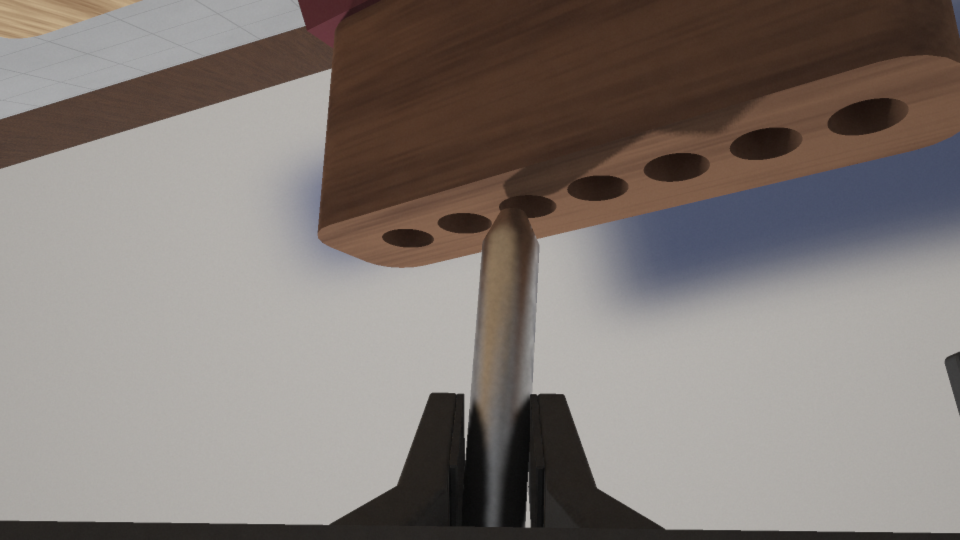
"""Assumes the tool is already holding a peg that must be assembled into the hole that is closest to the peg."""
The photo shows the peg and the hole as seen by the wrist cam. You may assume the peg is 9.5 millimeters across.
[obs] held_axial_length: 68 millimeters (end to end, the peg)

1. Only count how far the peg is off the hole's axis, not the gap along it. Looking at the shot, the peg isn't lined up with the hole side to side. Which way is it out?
Left
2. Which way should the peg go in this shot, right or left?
It should go right.
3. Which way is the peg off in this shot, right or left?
It's off to the left.
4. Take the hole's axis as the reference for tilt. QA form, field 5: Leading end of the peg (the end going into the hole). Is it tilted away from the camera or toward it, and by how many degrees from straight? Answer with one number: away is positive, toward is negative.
2°
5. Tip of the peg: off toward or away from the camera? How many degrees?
Away, 2°
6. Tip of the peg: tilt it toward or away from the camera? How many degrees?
Toward, 2°
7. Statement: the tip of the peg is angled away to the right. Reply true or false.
true
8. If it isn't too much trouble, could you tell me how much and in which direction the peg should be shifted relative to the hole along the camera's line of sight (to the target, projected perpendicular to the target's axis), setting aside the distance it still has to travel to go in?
4 mm away from the camera
